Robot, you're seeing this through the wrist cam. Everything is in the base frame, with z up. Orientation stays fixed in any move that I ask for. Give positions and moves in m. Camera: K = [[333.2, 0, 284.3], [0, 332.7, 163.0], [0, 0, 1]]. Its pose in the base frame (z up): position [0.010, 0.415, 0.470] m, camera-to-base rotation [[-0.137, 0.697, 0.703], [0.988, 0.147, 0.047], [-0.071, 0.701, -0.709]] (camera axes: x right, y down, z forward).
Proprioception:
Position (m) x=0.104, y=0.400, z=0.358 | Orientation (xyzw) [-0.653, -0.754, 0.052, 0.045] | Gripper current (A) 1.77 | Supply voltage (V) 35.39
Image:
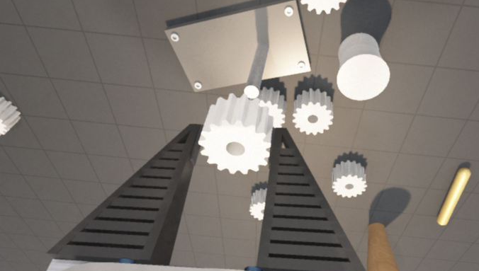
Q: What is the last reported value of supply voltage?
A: 35.39 V
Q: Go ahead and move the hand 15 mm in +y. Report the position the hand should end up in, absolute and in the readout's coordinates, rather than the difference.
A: x=0.104, y=0.415, z=0.358
